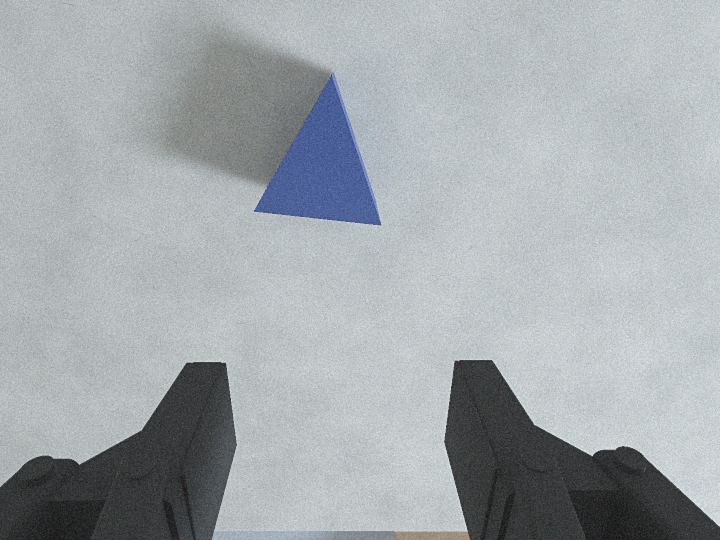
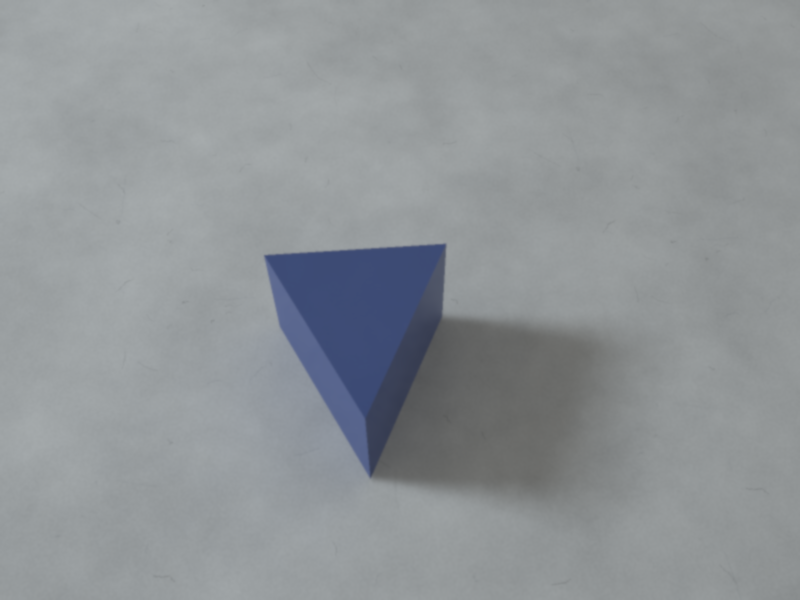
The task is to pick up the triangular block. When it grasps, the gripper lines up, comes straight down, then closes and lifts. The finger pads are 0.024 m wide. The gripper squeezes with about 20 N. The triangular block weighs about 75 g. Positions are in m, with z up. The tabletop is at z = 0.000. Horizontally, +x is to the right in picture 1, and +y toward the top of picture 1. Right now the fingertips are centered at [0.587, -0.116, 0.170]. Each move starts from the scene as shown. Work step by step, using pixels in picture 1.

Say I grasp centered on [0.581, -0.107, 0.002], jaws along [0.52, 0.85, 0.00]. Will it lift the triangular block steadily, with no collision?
Open fingertips: [309, 214] and [354, 138]
Their height above the table: 0.002 m
Way in: a finger hits the triangular block at [357, 153].
Answer: No.

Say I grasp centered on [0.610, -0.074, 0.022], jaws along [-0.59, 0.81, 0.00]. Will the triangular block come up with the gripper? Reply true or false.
Open fingertips: [358, 74] and [416, 160]
Their height above the table: 0.022 m
Way in: a finger hits the triangular block at [337, 92].
Answer: false

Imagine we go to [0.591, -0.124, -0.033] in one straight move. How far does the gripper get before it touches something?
Path of the gripper's tip: [341, 404] to [347, 190]
Height above the table: 0.170 m to -0.033 m
After 0.129 m, a finger hits the triangular block at [293, 215].
Answer: About 0.129 m

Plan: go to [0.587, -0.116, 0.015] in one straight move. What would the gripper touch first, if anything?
Path of the gripper's tip: [341, 404] to [341, 201]
Height above the table: 0.170 m to 0.015 m
After 0.128 m, a finger hits the triangular block at [288, 215].
Answer: The triangular block

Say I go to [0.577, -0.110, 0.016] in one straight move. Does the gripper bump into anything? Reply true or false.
Path of the gripper's tip: [341, 404] to [322, 191]
Height above the table: 0.170 m to 0.016 m
After 0.128 m, a finger hits the triangular block at [270, 213].
Answer: true
